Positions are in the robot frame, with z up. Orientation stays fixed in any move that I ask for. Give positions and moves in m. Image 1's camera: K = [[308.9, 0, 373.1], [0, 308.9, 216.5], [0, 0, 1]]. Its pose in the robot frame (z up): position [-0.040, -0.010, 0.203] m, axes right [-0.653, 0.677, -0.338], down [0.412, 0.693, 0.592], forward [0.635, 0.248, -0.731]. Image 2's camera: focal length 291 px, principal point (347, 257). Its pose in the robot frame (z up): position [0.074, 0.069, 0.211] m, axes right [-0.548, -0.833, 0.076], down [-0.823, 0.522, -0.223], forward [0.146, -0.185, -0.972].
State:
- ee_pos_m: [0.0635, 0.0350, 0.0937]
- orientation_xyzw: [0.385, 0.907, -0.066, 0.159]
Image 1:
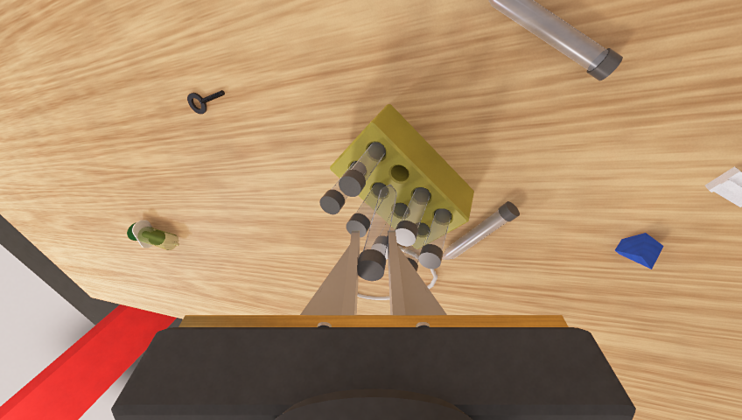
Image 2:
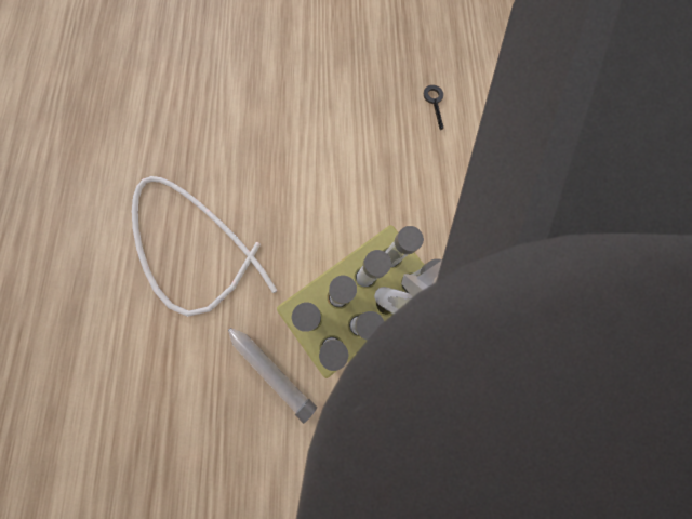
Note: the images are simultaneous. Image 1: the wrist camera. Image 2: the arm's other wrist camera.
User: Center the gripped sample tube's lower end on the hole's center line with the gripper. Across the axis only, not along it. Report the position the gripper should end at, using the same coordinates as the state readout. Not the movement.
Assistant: [0.0567, 0.0338, 0.0937]
